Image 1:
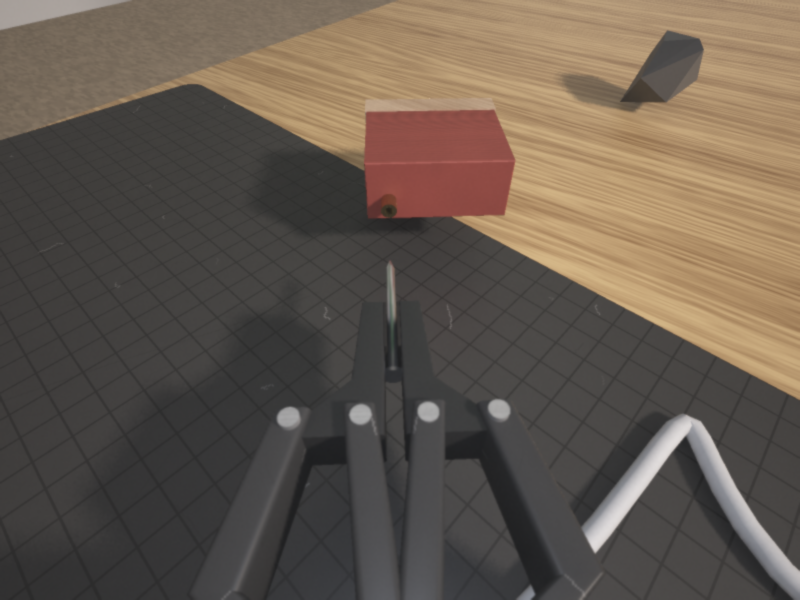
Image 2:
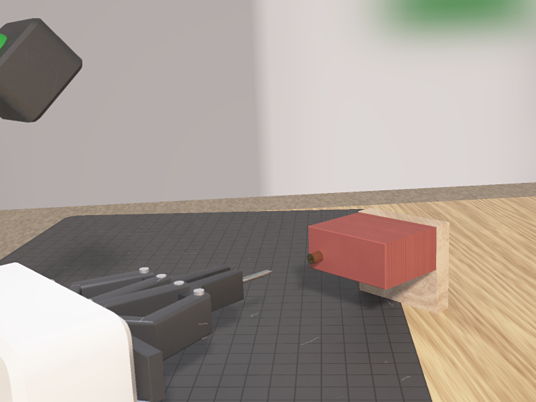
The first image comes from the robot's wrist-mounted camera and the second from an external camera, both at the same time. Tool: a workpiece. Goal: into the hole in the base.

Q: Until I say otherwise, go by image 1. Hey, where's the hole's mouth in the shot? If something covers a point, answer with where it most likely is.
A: (389, 211)

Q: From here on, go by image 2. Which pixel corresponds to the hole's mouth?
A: (310, 259)

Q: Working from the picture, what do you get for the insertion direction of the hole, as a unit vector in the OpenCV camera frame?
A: [0.75, -0.17, 0.64]

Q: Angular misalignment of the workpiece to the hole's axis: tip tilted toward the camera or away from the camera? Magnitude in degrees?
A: 0°

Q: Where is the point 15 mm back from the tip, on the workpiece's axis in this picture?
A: (249, 278)

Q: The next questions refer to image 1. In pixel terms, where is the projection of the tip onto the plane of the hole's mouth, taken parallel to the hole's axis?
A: (388, 211)

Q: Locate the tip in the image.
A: (389, 260)

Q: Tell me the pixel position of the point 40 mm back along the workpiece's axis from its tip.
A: (393, 362)

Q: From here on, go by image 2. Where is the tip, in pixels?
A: (272, 271)

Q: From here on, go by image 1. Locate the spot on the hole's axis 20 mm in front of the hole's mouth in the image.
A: (390, 246)

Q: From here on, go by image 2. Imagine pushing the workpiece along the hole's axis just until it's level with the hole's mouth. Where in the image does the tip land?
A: (310, 258)

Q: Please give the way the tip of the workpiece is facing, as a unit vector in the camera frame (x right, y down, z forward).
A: [0.75, -0.17, 0.64]
